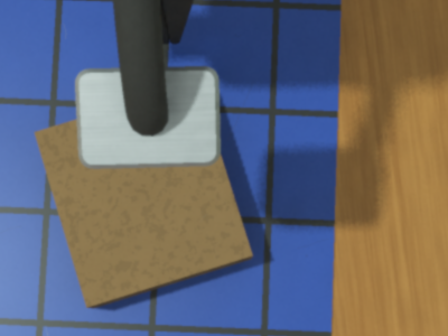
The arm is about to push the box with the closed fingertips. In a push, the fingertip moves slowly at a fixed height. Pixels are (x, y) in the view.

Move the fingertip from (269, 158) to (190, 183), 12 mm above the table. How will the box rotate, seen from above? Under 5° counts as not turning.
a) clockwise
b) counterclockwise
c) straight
c
